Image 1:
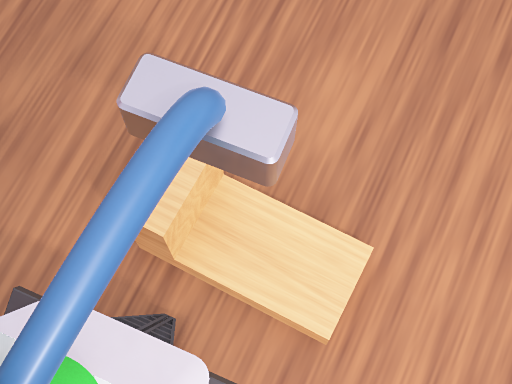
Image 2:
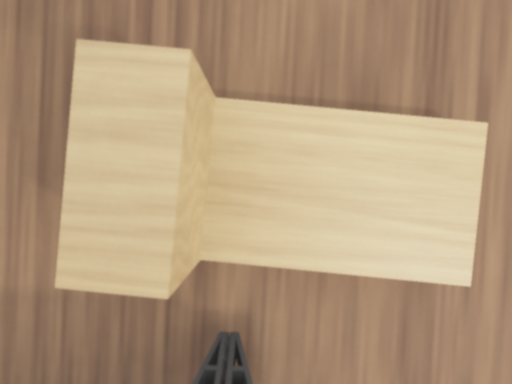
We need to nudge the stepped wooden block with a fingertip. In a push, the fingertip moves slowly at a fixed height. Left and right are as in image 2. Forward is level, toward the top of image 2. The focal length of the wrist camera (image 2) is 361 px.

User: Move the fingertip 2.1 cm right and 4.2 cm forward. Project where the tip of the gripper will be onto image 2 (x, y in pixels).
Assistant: (290, 223)

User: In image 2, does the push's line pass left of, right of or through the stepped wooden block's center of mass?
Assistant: Right of it

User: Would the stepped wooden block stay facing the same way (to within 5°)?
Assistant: No.
